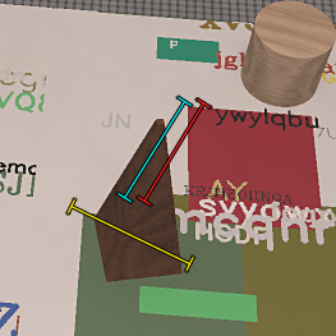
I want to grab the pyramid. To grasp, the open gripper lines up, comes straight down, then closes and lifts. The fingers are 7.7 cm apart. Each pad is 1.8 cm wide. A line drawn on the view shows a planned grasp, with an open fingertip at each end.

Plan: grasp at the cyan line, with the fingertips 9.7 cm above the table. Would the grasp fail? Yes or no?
No
